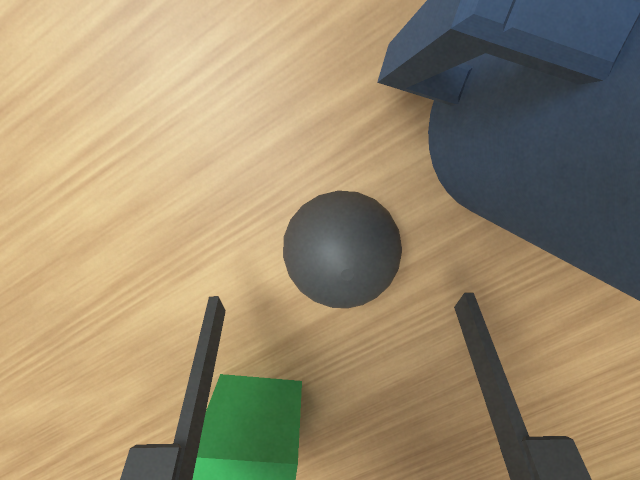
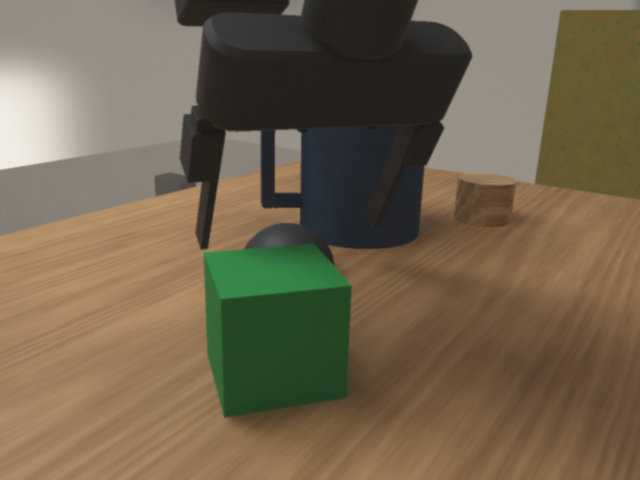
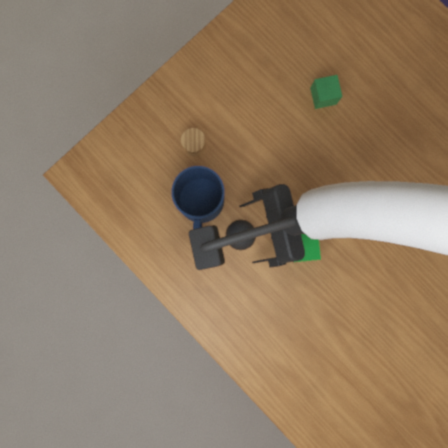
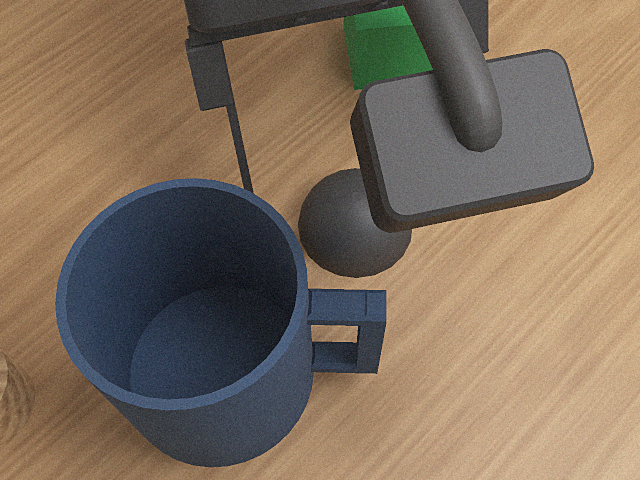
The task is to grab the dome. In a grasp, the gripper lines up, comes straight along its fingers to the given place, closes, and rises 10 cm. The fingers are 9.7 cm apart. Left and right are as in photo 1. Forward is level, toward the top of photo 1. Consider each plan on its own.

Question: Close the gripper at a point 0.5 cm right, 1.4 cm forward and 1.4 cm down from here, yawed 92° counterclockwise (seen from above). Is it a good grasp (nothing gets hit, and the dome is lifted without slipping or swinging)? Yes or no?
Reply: No

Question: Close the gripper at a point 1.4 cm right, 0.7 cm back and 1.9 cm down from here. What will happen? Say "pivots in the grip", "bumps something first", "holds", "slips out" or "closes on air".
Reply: slips out

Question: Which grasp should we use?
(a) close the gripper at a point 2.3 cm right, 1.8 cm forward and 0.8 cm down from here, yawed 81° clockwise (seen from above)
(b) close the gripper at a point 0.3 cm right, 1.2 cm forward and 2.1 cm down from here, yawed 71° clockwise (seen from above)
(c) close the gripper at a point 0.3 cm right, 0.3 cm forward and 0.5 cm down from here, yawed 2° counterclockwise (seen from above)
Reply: (b)
